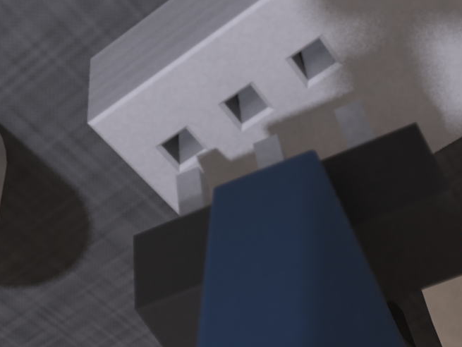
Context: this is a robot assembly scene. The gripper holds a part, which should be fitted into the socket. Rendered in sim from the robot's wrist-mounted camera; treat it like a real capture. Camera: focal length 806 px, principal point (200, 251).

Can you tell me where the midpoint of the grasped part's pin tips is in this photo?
(269, 148)

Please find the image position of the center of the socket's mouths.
(246, 107)

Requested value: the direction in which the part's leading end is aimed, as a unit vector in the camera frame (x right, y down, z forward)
[-0.08, -0.66, 0.75]

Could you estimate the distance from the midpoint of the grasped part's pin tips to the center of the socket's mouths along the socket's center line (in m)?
0.0106

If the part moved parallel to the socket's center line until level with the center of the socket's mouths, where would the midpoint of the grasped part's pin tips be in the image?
(259, 109)

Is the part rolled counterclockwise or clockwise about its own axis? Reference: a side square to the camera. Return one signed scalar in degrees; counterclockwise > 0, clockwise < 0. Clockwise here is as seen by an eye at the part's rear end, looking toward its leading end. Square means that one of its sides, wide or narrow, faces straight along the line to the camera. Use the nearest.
9

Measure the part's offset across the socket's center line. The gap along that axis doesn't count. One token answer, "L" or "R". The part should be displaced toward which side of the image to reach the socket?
L

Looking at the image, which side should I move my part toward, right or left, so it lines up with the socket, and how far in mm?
Left, 1.8 mm

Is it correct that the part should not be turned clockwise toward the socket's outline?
Yes

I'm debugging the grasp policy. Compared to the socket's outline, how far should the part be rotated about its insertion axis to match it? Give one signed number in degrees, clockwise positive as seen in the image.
-12°

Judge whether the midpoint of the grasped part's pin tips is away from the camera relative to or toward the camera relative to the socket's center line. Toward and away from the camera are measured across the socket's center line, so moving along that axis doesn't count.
Away

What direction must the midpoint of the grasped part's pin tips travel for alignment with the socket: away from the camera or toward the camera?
Toward
